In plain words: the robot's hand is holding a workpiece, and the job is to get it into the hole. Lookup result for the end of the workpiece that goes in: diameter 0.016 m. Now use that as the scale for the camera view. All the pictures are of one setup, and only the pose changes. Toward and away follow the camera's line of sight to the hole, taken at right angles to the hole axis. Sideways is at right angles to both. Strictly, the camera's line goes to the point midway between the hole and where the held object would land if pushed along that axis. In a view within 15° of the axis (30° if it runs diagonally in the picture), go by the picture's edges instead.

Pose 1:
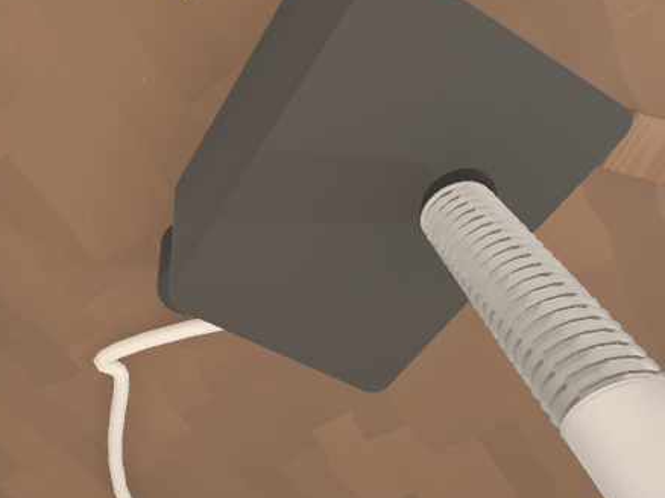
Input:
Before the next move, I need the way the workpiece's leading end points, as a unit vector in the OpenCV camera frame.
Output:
[-0.05, -0.58, 0.81]

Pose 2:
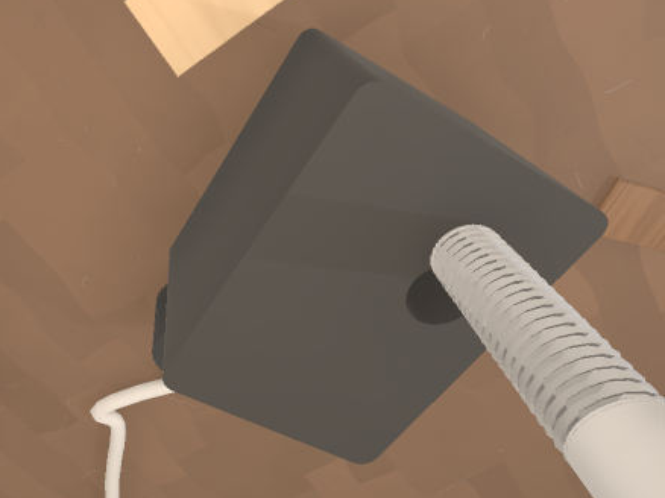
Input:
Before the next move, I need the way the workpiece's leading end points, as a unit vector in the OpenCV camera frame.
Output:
[0.00, -0.48, 0.88]

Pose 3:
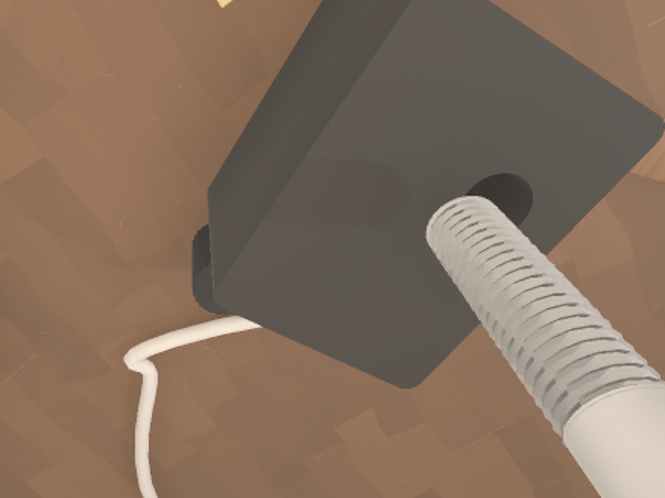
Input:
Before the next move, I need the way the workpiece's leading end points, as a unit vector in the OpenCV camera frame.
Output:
[-0.03, -0.55, 0.84]

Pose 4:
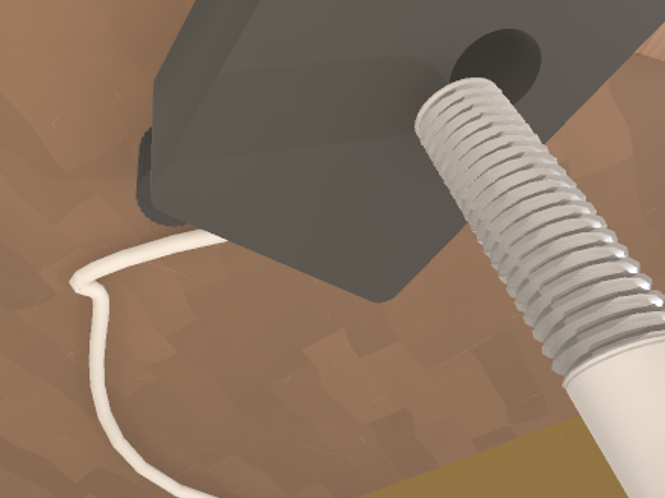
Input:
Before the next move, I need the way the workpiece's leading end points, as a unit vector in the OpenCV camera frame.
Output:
[-0.13, -0.77, 0.63]

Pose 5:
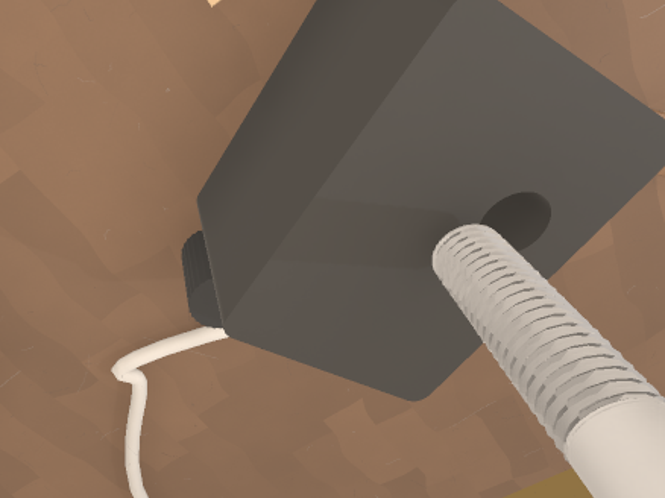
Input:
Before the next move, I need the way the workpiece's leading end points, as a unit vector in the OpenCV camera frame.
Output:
[0.00, -0.48, 0.88]

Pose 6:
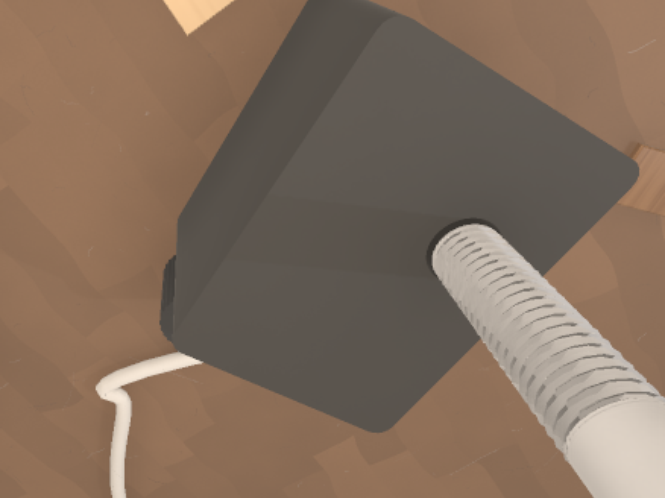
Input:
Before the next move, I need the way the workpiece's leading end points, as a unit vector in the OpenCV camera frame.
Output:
[0.00, -0.48, 0.88]
